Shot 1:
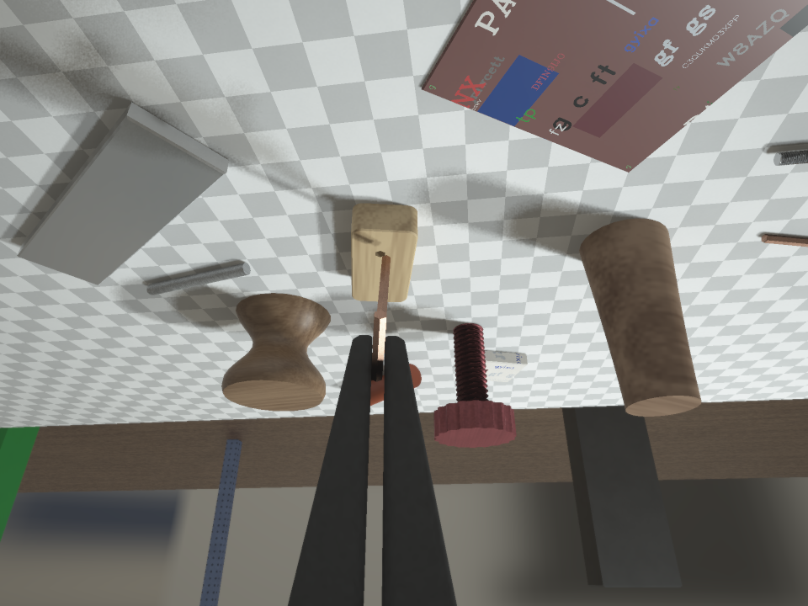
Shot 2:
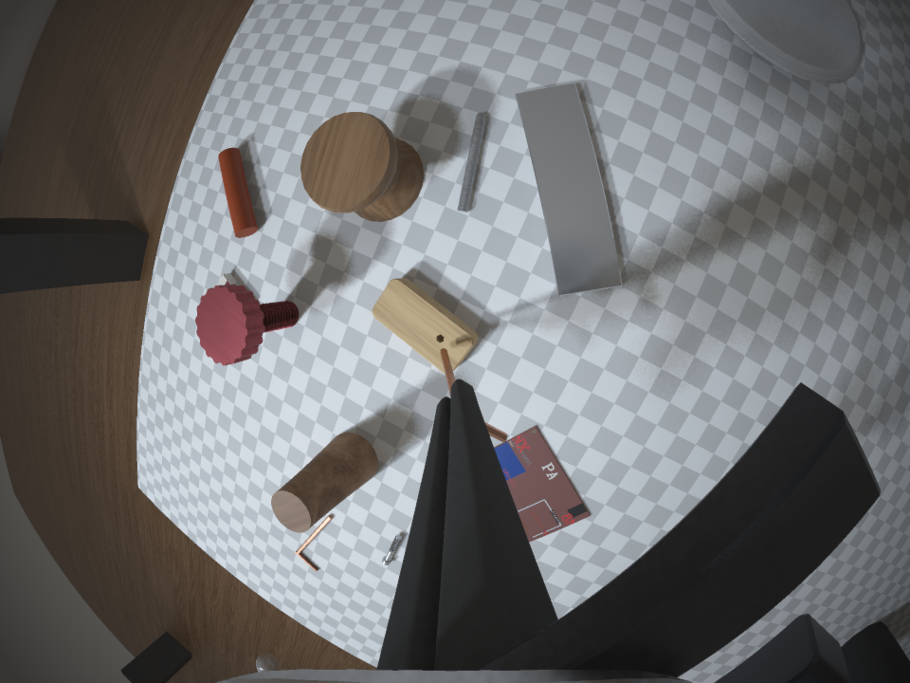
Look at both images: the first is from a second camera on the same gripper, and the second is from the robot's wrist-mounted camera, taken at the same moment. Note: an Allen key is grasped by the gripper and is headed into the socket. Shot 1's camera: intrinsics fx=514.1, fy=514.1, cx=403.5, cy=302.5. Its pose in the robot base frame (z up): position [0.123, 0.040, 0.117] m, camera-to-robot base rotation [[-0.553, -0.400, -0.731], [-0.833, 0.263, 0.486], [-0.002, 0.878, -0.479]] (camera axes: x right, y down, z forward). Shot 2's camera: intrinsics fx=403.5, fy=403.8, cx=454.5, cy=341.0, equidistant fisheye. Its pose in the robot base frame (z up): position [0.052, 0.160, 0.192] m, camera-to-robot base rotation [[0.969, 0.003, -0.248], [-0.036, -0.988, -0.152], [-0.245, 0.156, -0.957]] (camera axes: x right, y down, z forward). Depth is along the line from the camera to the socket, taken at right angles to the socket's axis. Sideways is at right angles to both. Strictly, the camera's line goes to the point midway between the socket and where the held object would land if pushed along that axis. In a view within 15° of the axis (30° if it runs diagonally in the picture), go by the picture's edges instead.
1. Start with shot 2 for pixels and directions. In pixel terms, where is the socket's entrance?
[440, 338]
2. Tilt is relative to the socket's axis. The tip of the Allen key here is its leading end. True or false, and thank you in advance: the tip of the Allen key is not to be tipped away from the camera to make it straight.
True
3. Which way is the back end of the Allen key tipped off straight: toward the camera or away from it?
The back end is tipped toward the camera.
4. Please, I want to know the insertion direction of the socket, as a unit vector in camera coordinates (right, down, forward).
[0.25, -0.16, 0.96]
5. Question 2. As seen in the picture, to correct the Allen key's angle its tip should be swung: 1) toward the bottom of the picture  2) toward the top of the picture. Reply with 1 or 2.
1
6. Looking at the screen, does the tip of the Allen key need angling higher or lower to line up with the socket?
Lower
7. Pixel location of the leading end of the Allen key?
[443, 351]
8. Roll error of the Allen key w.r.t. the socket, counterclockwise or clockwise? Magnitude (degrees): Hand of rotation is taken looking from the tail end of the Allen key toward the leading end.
Unclear from this view: probably between 14 degrees clockwise and 19 degrees counterclockwise. I'd look again from closer, or from another side.
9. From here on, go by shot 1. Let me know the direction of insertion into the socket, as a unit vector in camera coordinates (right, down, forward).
[0.00, -0.88, 0.48]
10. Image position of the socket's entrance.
[380, 254]
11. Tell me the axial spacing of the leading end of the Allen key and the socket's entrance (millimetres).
5.5 mm
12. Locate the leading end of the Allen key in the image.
[386, 258]
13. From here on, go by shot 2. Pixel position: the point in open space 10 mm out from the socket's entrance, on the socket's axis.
[433, 341]
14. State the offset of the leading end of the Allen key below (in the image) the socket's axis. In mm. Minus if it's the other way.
5.8
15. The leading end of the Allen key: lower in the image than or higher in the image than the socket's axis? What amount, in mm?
Lower, 5.8 mm
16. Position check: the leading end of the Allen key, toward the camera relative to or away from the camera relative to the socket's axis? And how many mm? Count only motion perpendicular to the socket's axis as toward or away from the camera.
Toward, 0.1 mm
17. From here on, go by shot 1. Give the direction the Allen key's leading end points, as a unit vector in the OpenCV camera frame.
[0.02, -0.60, 0.80]
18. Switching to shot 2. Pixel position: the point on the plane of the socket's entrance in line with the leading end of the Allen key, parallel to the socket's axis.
[446, 349]
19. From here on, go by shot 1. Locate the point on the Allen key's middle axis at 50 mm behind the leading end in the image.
[378, 357]
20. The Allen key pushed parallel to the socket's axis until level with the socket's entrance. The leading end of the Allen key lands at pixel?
[386, 245]
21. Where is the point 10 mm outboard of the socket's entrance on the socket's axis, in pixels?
[379, 277]
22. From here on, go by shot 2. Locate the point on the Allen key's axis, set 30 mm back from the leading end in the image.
[450, 380]
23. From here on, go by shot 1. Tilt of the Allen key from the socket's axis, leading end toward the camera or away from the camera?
Away
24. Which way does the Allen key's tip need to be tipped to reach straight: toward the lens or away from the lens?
Toward the lens, by 24°.
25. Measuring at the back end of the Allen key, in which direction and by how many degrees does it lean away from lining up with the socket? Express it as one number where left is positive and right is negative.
+2°
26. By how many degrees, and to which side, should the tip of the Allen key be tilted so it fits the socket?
2° to the left
